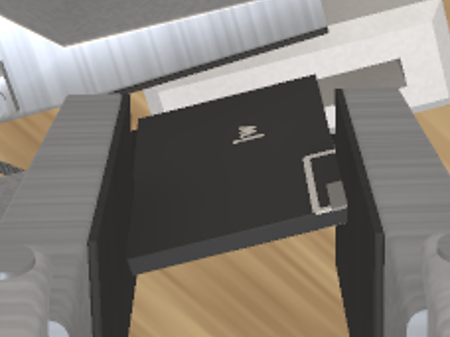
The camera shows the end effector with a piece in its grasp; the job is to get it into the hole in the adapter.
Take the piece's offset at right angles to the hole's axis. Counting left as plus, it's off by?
11 mm

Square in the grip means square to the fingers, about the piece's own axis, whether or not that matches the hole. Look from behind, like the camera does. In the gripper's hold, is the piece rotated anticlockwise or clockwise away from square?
It's rotated anticlockwise by 13 degrees.

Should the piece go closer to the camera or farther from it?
Farther

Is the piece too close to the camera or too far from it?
Too close
